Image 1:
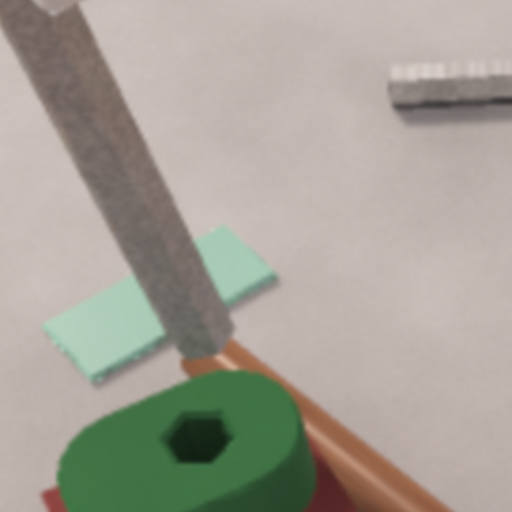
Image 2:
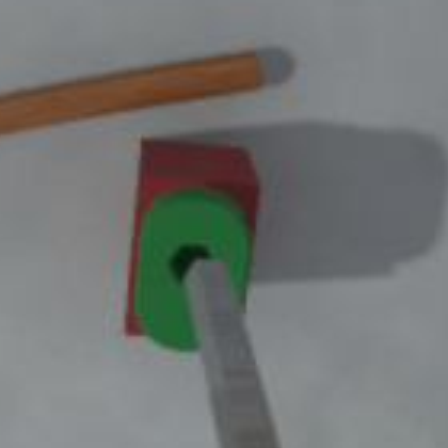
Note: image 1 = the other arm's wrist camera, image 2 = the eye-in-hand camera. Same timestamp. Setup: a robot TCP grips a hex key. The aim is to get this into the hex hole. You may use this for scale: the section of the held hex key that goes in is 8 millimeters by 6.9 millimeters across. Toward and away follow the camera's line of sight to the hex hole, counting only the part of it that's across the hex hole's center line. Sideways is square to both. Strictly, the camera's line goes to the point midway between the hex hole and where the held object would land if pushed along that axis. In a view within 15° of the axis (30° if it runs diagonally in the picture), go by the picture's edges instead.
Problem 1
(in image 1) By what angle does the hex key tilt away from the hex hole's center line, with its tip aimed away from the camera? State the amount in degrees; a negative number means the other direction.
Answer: +6
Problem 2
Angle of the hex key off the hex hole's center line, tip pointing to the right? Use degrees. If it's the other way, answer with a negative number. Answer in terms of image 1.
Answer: +7
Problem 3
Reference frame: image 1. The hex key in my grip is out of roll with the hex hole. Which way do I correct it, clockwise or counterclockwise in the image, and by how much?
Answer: Clockwise, by 7°.
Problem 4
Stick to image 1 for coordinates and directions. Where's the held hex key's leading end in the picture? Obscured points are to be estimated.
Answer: [203, 336]
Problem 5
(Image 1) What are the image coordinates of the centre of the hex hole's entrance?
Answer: [198, 437]
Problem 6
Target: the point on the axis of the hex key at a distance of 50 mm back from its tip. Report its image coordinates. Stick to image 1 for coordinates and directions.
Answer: [61, 58]
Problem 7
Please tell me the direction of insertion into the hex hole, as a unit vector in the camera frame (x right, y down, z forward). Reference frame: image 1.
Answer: [0.00, 0.65, 0.76]
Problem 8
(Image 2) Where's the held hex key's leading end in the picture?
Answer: [207, 276]
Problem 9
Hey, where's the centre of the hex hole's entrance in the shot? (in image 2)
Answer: [192, 264]
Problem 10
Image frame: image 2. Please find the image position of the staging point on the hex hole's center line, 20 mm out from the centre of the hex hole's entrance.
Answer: [195, 298]
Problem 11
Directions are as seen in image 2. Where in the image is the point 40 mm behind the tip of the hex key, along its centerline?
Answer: [238, 399]
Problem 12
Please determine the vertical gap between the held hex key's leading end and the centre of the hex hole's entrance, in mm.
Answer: 18.3 mm
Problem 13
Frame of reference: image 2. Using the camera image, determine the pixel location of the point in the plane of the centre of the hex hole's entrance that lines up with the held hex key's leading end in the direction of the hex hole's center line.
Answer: [203, 246]
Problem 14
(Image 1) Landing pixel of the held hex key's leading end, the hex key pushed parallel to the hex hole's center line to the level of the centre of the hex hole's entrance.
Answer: [231, 433]
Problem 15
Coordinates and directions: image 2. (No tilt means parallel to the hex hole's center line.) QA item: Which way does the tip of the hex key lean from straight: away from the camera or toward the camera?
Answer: The tip leans 9° toward the camera.
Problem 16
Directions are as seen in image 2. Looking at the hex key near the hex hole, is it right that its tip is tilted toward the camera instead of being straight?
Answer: Yes
